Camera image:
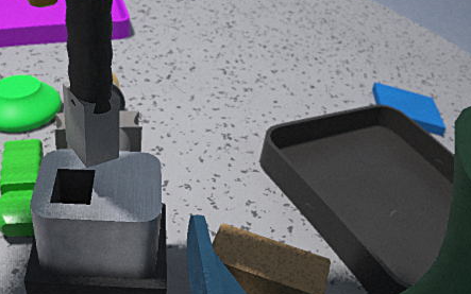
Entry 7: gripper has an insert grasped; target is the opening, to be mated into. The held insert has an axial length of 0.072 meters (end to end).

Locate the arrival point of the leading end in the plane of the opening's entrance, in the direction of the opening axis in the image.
(93, 178)
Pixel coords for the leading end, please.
(92, 150)
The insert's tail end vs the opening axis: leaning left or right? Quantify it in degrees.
0.0 degrees
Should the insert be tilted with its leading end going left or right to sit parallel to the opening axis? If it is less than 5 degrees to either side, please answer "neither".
neither
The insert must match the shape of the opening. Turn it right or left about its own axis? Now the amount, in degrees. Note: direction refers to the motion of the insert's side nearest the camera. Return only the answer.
31.0 degrees left
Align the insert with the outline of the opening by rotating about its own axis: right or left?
Left
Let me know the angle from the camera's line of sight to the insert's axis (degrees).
53.1
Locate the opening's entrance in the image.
(73, 185)
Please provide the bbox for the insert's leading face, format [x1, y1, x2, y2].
[67, 134, 117, 168]
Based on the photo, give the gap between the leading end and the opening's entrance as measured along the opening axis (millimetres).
11.3
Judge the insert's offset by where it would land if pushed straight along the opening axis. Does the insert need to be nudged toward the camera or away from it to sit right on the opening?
Toward it
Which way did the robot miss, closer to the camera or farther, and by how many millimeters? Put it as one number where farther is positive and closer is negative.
+3.3 mm
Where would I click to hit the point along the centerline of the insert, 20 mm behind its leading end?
(90, 95)
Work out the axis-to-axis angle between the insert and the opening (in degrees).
0.0
